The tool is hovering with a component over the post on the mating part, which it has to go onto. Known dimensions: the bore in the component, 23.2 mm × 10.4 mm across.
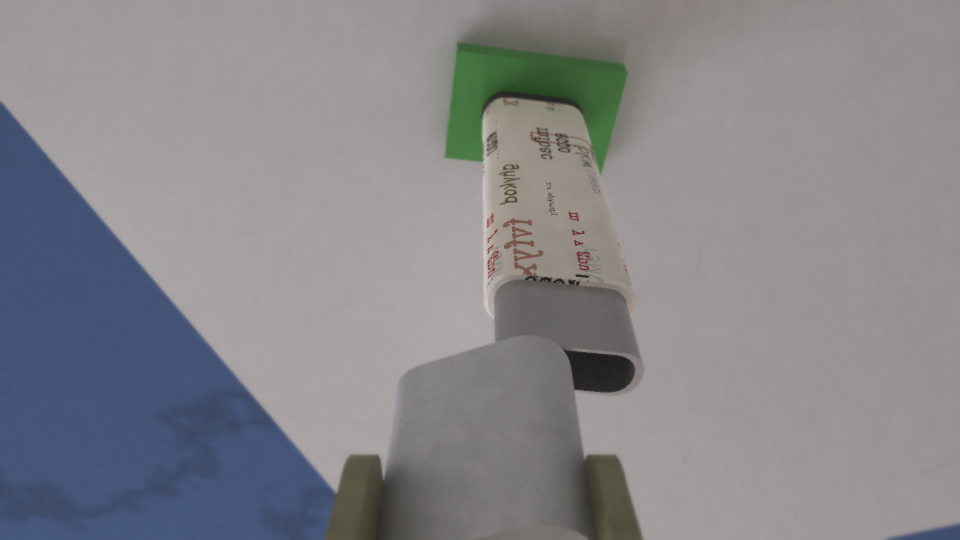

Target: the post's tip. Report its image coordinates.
[569, 370]

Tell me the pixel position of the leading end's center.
[482, 381]

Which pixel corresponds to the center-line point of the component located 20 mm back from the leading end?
[482, 498]

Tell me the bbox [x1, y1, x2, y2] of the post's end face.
[495, 344, 644, 395]

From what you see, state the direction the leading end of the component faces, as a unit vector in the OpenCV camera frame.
[0.00, -0.59, 0.81]

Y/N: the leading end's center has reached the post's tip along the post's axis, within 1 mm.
Yes

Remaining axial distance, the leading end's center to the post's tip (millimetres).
0 mm

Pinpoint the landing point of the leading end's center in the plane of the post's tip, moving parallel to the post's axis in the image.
[482, 380]

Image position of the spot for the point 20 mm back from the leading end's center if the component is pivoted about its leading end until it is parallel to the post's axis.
[482, 498]

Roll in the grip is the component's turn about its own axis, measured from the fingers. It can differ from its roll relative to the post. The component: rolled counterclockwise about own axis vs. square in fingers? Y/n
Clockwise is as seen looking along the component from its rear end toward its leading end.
Yes

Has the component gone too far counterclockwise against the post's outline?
Yes

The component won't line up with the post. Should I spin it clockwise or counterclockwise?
Spin it 29.8° clockwise.

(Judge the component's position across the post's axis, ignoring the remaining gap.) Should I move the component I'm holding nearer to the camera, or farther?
I should move it nearer.

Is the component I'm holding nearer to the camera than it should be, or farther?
It's farther than it should be.
